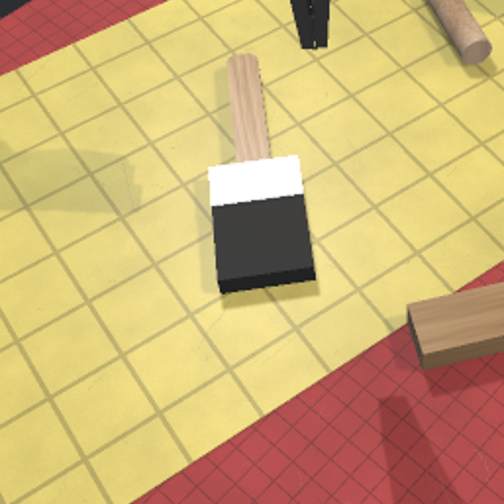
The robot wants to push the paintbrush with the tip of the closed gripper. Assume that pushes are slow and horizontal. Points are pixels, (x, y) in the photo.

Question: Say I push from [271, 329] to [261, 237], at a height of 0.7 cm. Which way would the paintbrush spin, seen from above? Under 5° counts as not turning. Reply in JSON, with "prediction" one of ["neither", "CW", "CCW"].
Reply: {"prediction": "neither"}
